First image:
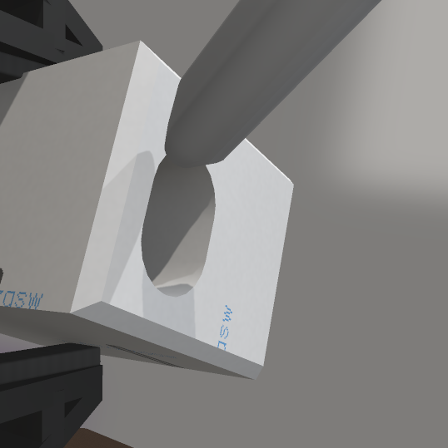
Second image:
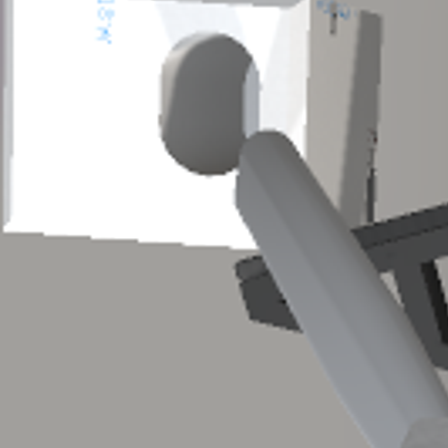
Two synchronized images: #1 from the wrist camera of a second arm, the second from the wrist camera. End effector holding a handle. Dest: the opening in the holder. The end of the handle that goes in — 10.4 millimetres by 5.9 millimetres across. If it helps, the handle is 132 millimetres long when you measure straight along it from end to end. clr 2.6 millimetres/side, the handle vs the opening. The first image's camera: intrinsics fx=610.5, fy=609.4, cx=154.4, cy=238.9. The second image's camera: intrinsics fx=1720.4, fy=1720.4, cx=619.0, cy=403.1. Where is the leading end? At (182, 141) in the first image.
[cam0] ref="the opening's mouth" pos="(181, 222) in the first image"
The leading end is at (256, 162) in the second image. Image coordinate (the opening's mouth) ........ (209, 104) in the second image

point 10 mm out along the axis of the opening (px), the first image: (267, 219)
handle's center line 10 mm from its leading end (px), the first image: (241, 73)
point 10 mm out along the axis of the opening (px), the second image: (181, 103)
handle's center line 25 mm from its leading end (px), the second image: (311, 255)
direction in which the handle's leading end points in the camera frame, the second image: [-0.38, -0.47, 0.80]
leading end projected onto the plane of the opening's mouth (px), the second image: (263, 161)
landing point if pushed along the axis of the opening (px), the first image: (157, 144)
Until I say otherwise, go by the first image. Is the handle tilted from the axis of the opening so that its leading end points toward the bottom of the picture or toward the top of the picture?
down
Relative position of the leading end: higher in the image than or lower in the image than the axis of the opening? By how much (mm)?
8 mm higher
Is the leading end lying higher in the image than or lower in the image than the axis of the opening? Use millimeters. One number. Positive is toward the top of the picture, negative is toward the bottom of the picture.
8
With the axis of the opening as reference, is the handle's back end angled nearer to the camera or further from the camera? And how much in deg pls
17.4 degrees nearer
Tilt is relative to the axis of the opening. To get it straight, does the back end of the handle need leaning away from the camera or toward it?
Away from the camera
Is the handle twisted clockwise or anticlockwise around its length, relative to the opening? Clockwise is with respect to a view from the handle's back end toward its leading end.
clockwise
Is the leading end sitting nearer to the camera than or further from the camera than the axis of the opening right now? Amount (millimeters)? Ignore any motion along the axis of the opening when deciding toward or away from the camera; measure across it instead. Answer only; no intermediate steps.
3 mm nearer
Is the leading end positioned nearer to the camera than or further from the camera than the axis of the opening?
nearer
